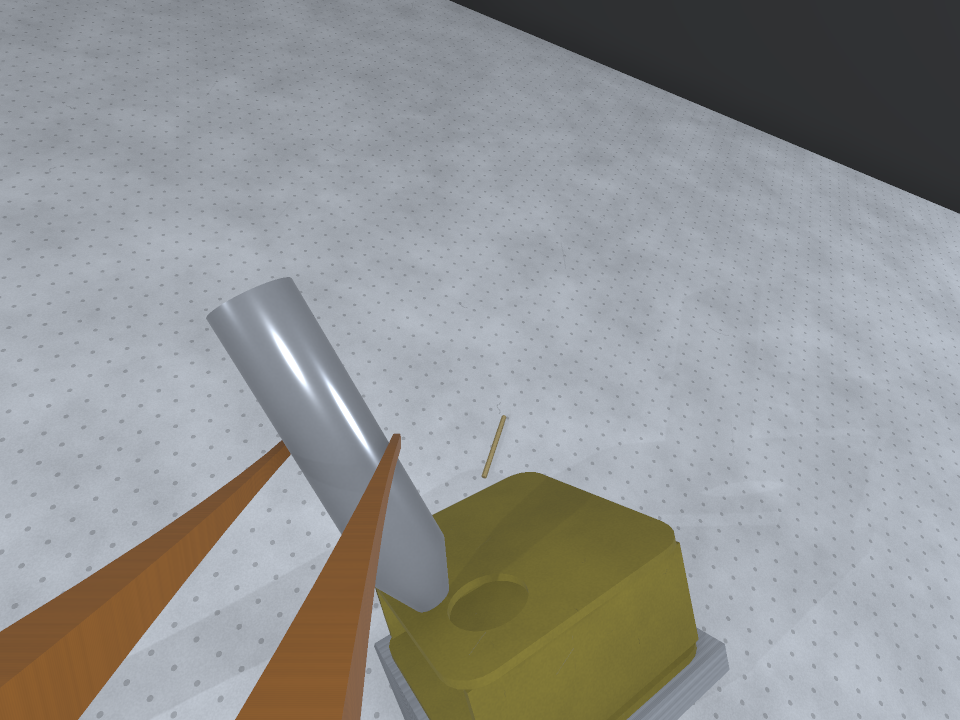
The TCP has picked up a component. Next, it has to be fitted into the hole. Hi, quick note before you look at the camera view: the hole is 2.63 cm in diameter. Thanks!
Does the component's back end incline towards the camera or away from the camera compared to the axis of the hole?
Away
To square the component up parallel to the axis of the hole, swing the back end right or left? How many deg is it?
13.5° right
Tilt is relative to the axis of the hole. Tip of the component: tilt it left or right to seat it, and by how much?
Left by 13.5°
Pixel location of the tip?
x=432, y=597
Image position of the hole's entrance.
x=487, y=600
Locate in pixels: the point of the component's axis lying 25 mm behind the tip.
x=392, y=532
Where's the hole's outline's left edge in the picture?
x=448, y=615
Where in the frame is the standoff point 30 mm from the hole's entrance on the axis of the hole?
x=463, y=514
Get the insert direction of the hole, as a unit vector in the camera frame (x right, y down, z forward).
[0.25, 0.95, 0.18]
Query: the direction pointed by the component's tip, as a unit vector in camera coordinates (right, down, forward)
[0.47, 0.87, 0.14]
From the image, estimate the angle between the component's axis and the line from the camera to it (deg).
62.8
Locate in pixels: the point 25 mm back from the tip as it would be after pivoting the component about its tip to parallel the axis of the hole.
x=410, y=526
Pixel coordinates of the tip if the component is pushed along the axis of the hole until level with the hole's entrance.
x=436, y=612
